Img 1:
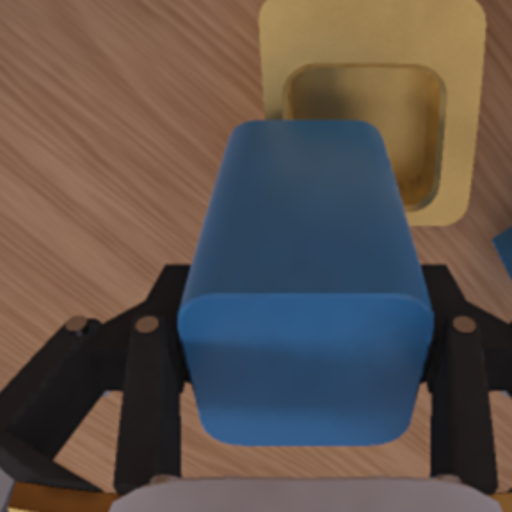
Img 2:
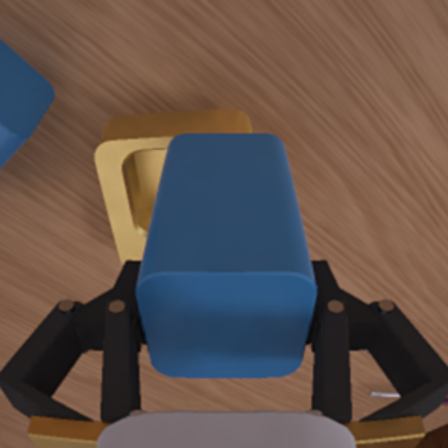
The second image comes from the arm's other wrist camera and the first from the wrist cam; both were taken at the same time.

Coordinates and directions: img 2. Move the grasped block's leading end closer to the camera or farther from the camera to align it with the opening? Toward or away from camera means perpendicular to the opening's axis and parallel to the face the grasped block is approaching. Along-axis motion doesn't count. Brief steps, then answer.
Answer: Img 2: leading end at (226, 183), opening at (184, 196)
Img 1: leading end at (305, 187), opening at (364, 141)
Let g be the gap along the axis, d the offset away from img 2's camera, and s the offset to the right in img 2
s ≈ 17.9 mm
In img 2 it looks -6.6 mm out along the axis: 0.62 g + 0.79 d - 0.06 s = -6.6
In img 1 it looks 10.4 mm out along the axis: 0.35 g - 0.9 d - 0.27 s = 10.4
Solving: g = 8.5 mm, d = -13.6 mm
Answer: farther
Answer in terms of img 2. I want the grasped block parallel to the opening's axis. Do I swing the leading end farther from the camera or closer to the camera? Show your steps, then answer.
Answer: Leading end at (226, 183)
50 mm back along its center line: (226, 265)
If it were straight, that would be at (230, 273)
The difference has a component of 7.7 px closer to the camera
At about 2.09 px/mm, that's 7.7 / 2.09 = 3.7 mm
Its back end leans asin(3.7 / 50) = 4° that way, so its leading end points farther from the camera
Answer: closer
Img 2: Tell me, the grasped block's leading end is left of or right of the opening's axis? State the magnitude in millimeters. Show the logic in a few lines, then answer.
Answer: Leading end at (226, 183), opening at (184, 196)
Gap along the axis ≈ 8.3 mm
Pushed straight in, it lands at (225, 171)
Its miss has a component of 41.3 px right
Scale that way ≈ 2.31 px/mm
Offset = 41.3 / 2.31 = 17.9 mm
Answer: right, 17.9 mm
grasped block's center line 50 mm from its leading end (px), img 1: (305, 291)
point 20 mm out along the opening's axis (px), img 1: (369, 165)
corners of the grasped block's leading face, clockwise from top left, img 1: (228, 122), (382, 122), (372, 246), (239, 246)
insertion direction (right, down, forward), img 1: [0.03, -0.57, 0.82]
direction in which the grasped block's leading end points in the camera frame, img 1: [0.00, -0.63, 0.77]
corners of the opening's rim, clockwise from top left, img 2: (122, 154), (236, 148), (238, 233), (139, 237)
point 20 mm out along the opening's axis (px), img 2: (181, 226)
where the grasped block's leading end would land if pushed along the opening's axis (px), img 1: (306, 177)
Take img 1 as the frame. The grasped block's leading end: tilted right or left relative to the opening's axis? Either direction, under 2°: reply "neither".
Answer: neither
